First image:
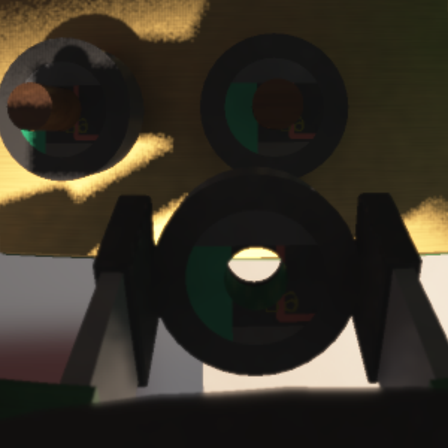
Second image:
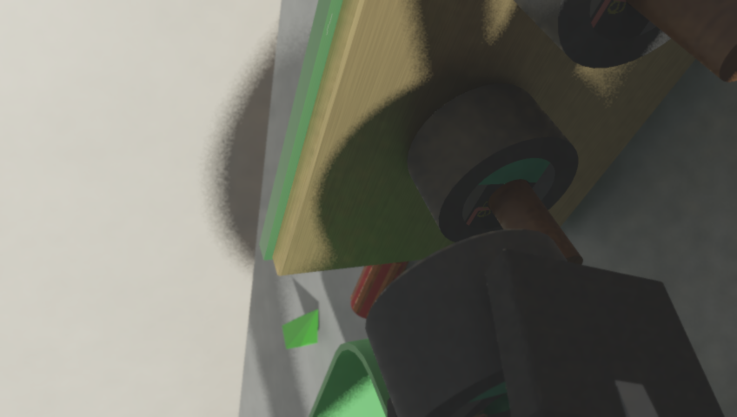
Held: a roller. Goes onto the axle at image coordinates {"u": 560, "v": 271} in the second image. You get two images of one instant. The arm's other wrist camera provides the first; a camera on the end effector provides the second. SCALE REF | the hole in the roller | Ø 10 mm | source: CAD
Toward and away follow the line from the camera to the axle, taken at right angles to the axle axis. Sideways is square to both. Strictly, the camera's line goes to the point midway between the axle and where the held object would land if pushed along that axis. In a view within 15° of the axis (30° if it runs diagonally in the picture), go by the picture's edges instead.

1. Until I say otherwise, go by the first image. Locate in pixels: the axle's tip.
[277, 103]
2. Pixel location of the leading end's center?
[253, 255]
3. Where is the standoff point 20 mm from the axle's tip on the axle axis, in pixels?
[282, 99]
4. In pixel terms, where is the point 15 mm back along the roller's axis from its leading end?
[255, 274]
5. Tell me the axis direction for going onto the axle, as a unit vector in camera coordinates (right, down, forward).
[0.00, 0.01, 1.00]
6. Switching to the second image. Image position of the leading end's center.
[460, 291]
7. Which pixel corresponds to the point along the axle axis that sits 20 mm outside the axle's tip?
[623, 364]
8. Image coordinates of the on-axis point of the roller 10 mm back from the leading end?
[488, 346]
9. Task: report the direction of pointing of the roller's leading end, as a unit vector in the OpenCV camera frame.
[-0.33, -0.75, 0.58]
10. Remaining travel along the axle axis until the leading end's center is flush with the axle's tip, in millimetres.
4 mm
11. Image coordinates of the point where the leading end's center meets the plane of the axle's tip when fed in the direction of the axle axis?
[450, 272]
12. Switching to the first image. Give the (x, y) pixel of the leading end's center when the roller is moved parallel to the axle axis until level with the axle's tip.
[253, 251]
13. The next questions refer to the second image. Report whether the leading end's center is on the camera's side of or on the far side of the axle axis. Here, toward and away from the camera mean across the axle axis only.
Camera's side
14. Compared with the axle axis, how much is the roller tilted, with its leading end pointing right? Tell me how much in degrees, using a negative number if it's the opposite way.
1
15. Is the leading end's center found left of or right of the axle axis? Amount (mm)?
Left, 17 mm
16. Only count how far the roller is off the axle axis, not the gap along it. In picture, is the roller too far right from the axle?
No
